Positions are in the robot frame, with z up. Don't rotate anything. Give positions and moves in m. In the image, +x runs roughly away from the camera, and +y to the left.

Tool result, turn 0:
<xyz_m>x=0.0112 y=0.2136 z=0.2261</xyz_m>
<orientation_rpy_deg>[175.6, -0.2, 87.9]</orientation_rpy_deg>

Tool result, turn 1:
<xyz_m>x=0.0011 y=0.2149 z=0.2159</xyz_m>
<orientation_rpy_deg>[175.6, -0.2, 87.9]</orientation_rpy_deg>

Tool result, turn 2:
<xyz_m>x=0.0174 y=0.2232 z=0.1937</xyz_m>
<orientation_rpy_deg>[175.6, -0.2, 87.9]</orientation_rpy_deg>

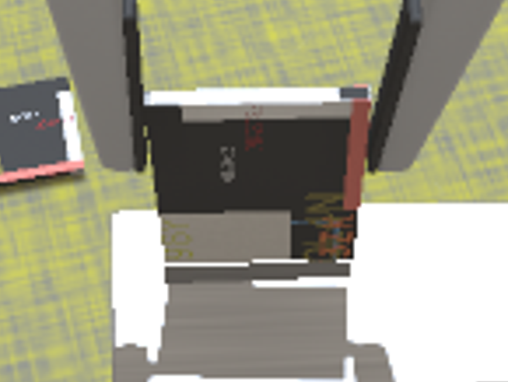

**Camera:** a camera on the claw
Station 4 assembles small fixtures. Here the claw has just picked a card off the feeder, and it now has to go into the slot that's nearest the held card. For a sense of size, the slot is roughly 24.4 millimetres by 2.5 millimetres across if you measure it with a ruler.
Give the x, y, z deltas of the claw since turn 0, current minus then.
x=0.0062 y=0.0096 z=-0.0324

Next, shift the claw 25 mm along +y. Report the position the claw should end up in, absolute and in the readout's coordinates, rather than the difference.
x=0.0174 y=0.2482 z=0.1937

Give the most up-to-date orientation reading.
[175.6, -0.2, 87.9]
